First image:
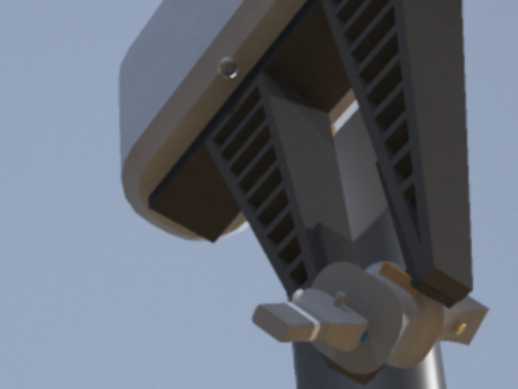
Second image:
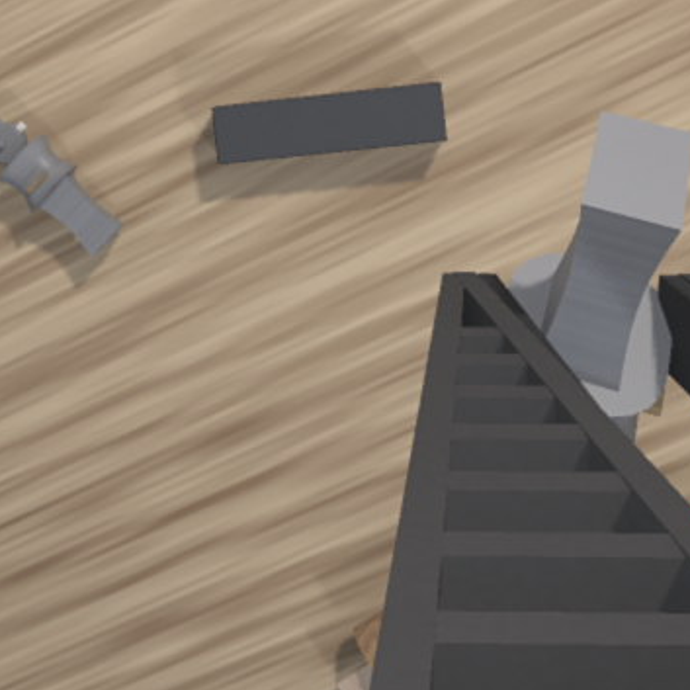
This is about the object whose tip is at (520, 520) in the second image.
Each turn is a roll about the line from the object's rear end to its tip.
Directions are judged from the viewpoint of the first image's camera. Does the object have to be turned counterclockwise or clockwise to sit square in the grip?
clockwise
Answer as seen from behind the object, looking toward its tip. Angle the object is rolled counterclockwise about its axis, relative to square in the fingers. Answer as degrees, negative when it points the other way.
-21
